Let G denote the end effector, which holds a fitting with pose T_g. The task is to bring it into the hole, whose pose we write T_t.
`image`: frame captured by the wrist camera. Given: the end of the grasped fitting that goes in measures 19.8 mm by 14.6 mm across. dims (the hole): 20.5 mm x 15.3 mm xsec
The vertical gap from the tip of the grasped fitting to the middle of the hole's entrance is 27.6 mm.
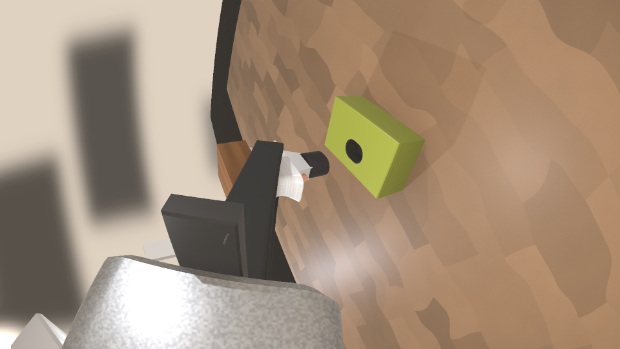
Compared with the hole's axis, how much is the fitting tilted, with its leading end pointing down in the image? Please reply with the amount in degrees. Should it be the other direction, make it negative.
0
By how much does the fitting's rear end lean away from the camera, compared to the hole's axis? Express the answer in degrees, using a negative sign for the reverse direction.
0
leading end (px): [322, 162]
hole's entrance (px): [353, 151]
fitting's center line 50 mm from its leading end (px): [255, 174]
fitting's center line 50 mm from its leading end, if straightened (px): [255, 174]
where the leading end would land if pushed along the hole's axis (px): [352, 157]
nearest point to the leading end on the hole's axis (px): [323, 156]
